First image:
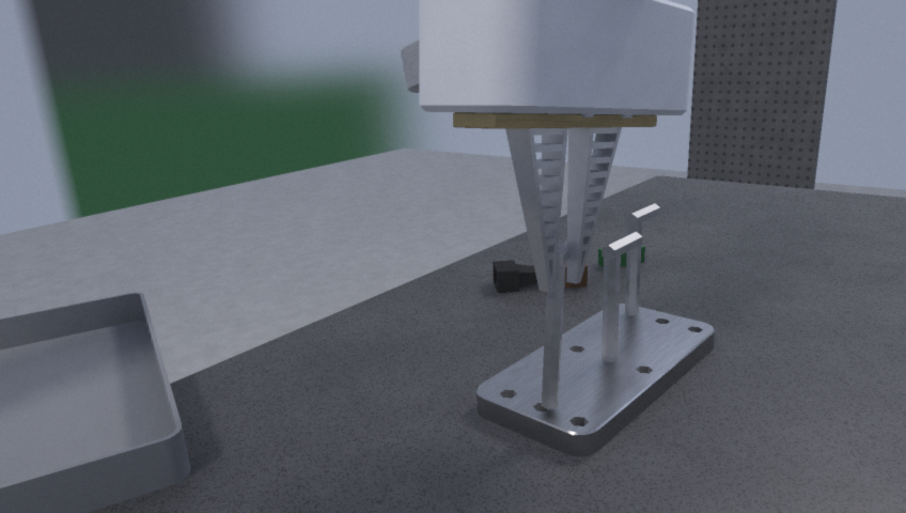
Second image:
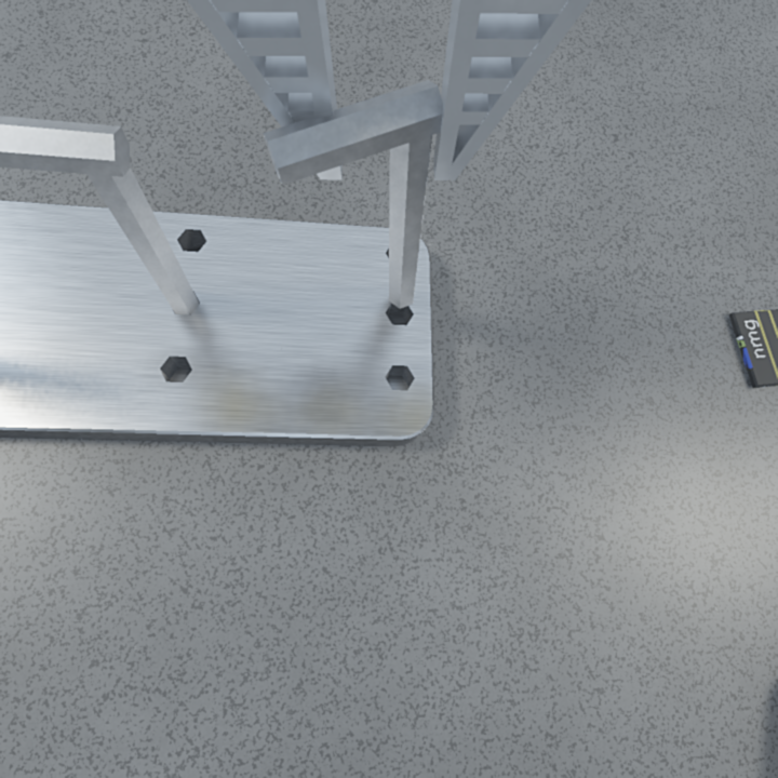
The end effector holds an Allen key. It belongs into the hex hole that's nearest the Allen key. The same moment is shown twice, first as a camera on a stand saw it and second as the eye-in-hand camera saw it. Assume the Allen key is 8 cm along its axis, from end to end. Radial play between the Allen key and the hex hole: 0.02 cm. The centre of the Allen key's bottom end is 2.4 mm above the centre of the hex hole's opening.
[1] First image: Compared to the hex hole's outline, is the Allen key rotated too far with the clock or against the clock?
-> against
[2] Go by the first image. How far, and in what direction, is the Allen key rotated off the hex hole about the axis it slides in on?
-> 22 degrees counterclockwise
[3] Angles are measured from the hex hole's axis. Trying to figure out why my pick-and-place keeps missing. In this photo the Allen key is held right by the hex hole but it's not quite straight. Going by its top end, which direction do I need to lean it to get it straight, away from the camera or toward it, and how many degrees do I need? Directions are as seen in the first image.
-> Toward the camera, 6°
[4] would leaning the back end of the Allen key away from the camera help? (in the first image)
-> no
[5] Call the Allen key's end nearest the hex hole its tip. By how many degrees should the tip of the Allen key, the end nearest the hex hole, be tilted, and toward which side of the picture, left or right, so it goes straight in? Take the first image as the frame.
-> 3° to the right
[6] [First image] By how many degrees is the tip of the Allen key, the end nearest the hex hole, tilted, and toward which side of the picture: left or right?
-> 3° to the left
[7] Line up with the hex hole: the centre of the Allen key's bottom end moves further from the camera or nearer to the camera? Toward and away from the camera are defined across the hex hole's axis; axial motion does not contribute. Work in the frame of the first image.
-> further
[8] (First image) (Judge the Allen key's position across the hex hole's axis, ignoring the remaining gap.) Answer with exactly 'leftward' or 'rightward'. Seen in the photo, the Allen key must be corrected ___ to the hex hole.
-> leftward
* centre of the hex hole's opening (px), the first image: (542, 407)
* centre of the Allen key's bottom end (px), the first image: (549, 406)
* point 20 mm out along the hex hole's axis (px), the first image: (542, 371)
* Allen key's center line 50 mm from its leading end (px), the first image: (554, 310)
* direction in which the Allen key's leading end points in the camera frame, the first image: [-0.01, 0.98, 0.21]
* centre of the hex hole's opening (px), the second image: (399, 313)
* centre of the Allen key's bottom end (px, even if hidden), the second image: (401, 296)
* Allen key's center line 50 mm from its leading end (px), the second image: (407, 201)
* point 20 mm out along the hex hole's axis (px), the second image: (409, 284)
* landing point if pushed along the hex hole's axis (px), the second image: (400, 299)
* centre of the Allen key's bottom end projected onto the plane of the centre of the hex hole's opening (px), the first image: (549, 410)
